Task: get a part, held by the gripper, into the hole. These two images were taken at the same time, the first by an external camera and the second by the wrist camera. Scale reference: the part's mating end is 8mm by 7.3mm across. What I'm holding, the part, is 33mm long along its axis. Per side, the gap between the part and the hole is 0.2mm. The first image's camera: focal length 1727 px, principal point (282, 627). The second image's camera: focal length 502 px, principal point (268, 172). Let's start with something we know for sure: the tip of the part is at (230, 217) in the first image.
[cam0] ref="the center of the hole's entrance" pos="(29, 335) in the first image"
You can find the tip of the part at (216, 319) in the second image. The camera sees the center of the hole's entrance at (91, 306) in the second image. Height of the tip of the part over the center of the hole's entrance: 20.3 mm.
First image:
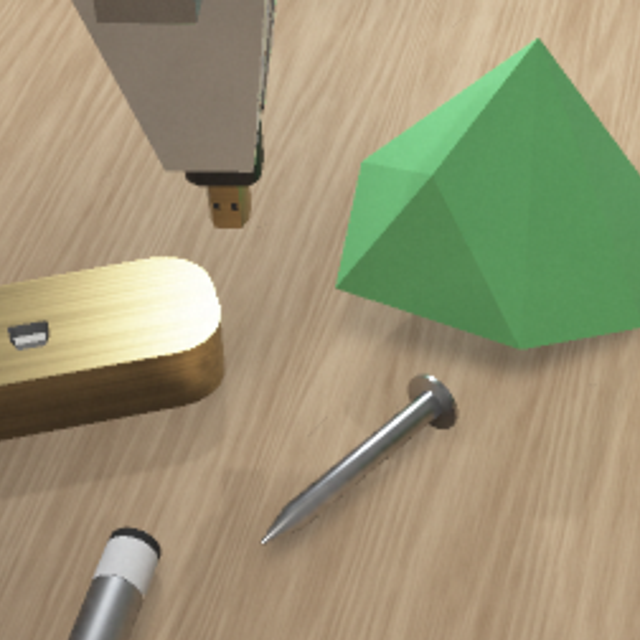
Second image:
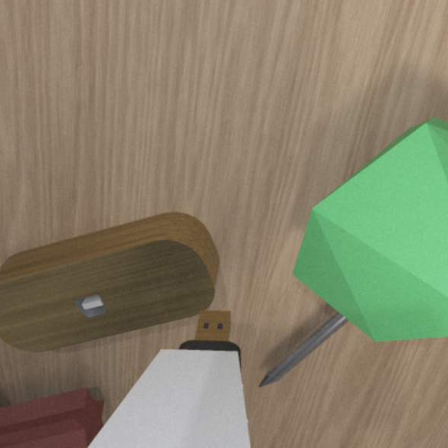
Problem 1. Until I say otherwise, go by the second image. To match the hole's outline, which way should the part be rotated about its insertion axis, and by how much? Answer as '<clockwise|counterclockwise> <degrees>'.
counterclockwise 18.4
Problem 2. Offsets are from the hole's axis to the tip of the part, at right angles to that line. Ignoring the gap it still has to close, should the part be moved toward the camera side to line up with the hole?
No
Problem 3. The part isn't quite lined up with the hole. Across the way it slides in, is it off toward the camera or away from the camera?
toward
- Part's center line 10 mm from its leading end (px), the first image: (226, 176)
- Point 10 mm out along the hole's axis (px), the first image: (21, 298)
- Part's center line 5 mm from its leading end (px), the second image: (214, 334)
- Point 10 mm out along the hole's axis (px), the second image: (80, 330)
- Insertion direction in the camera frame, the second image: [0.01, -0.46, 0.89]
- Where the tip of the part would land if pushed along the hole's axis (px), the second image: (222, 271)
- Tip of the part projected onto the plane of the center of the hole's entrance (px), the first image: (236, 294)
